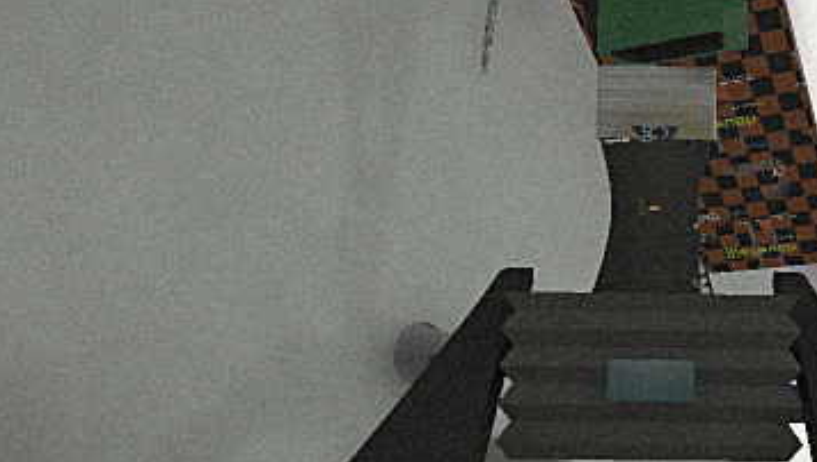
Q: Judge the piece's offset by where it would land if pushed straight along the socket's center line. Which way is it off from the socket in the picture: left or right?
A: Left

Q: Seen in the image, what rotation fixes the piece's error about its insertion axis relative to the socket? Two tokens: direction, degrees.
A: anticlockwise 31

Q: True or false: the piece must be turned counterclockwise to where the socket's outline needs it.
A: True
